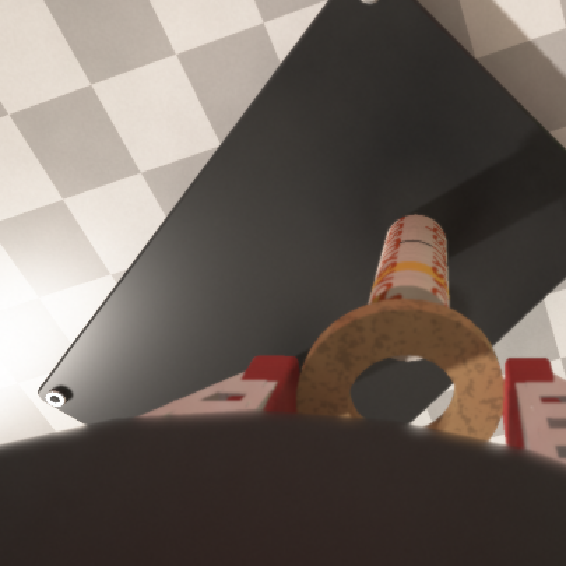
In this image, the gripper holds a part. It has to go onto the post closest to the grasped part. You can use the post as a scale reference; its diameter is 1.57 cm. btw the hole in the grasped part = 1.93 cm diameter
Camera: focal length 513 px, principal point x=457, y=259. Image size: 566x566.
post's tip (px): x=407, y=324
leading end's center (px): x=402, y=388
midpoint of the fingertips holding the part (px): x=403, y=387
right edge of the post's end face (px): x=450, y=328
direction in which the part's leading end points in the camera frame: [-0.11, -0.35, 0.93]
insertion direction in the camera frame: [-0.04, -0.38, 0.92]
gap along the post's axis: 3.1 mm
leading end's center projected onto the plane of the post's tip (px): x=403, y=378
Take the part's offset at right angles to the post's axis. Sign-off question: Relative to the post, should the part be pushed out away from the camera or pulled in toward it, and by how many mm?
In toward the camera, 11.8 mm
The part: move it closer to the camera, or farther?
Closer
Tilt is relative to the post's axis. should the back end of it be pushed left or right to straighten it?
left
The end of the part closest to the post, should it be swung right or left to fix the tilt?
It should be swung right.
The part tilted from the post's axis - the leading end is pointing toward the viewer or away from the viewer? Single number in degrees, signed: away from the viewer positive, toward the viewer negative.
2
